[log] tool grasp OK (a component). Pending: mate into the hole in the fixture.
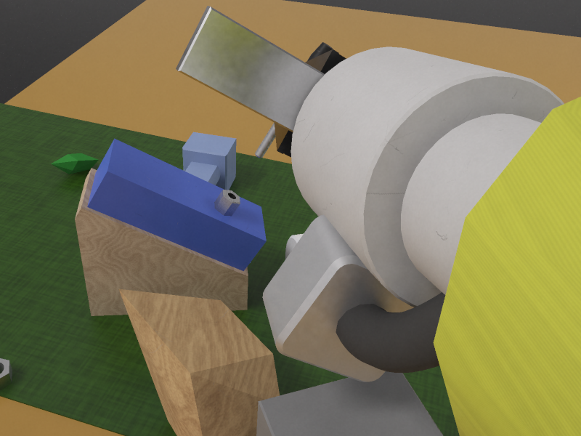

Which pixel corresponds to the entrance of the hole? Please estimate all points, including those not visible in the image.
[232, 196]
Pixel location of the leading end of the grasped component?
[258, 156]
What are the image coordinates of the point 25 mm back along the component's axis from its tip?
[287, 110]
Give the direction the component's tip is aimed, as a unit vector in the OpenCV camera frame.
[-0.53, 0.78, 0.34]
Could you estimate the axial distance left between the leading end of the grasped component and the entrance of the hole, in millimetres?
23
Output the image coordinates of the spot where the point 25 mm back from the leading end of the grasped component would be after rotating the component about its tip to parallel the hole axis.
[288, 112]
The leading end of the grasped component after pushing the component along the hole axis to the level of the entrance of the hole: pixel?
[232, 194]
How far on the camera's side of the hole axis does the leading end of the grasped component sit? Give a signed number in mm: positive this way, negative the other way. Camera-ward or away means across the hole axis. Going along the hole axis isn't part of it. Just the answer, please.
-2
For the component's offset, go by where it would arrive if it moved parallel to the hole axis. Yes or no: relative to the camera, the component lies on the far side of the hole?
Yes
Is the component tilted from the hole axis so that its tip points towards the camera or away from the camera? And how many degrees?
6.1° towards
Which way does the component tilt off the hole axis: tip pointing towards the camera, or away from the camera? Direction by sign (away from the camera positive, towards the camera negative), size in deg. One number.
-6.1
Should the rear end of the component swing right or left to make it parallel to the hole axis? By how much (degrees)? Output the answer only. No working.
2.4° right
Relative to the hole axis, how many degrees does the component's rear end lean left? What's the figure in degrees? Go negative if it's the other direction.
2.4
